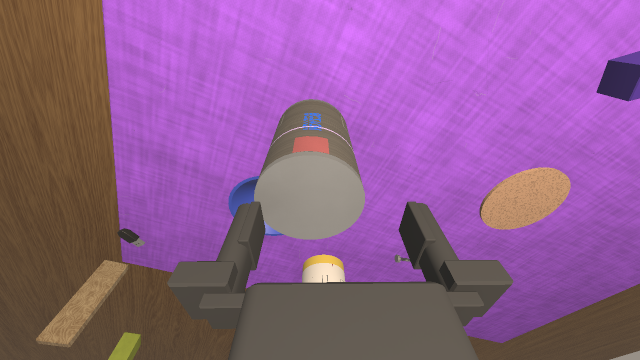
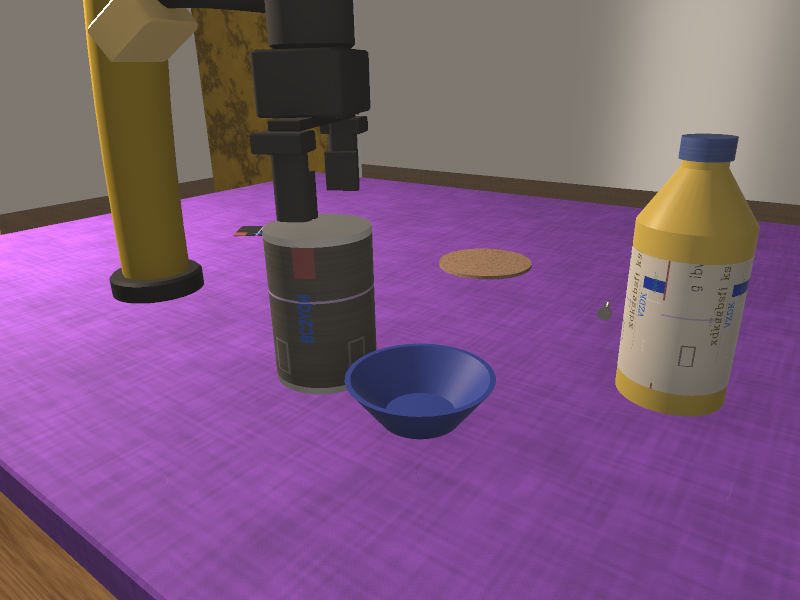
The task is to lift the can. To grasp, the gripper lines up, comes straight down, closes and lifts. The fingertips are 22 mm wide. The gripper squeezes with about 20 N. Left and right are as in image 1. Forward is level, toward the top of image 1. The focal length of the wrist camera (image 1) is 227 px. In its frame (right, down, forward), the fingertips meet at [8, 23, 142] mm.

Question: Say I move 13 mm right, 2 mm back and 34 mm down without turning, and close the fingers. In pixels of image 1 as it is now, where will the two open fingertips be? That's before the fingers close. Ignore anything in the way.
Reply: [289, 186] and [404, 186]

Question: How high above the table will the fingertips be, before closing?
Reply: 89 mm

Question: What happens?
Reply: A finger hits the can on the way in.

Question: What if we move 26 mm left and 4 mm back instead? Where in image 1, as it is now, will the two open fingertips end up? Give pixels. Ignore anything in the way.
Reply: [223, 221] and [360, 220]

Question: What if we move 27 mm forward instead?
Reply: [256, 181] and [412, 180]

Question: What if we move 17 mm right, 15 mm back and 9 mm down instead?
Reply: [294, 222] and [419, 222]

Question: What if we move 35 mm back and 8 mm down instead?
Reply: [272, 242] and [389, 242]
